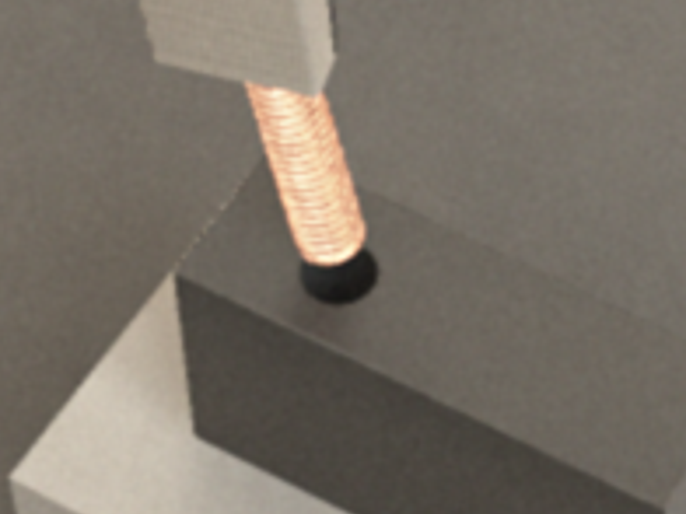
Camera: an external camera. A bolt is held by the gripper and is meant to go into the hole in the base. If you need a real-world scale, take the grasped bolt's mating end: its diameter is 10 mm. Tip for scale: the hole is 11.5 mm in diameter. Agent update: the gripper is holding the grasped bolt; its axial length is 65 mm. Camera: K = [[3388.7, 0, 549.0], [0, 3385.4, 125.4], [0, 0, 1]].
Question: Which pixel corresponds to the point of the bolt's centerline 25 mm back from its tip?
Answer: (295, 123)
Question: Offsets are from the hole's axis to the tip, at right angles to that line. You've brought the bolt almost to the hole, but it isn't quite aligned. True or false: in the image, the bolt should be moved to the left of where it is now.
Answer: False
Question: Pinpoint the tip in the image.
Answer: (331, 238)
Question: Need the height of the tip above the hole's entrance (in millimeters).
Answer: 4.3 mm
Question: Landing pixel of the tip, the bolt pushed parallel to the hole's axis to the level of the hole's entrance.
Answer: (332, 256)
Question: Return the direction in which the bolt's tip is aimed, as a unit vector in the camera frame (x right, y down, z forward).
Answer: [0.15, 0.66, 0.74]
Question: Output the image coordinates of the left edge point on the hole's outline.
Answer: (299, 275)
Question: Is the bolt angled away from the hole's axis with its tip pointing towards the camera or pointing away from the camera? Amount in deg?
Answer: Towards, 4.3°
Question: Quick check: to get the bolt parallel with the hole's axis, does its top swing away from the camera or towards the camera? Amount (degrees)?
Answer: Towards, 4.3°
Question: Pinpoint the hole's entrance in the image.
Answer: (339, 272)
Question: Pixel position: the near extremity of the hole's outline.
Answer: (341, 305)
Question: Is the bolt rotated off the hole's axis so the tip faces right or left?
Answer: Right
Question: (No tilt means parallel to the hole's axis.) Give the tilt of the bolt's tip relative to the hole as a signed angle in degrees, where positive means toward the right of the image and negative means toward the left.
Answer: +8.8°
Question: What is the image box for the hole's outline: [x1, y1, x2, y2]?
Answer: [299, 240, 379, 305]
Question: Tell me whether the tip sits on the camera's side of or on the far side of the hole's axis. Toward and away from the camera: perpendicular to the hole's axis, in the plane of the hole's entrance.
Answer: Far side
